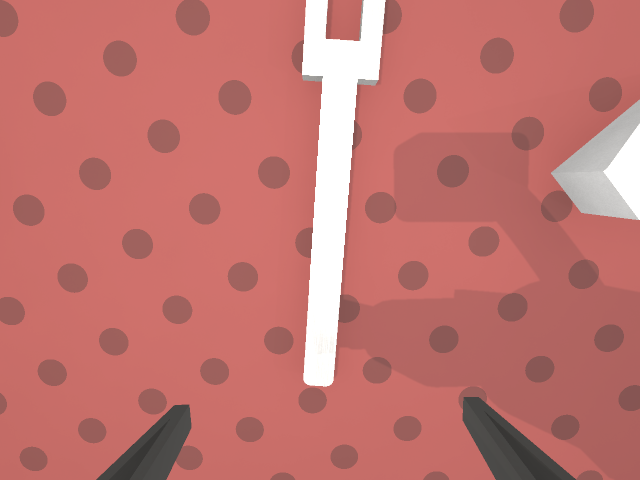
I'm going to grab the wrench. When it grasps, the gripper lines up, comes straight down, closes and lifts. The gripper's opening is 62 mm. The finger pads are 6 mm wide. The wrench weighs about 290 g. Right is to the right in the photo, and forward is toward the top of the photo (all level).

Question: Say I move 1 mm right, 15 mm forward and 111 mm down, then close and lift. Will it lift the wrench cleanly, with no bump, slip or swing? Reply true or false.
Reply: true

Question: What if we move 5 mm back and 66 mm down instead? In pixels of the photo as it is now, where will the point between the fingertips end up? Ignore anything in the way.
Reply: (323, 321)

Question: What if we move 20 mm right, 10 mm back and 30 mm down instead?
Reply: (389, 381)

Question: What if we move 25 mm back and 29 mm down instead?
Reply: (324, 426)

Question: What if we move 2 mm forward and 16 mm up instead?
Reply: (328, 460)
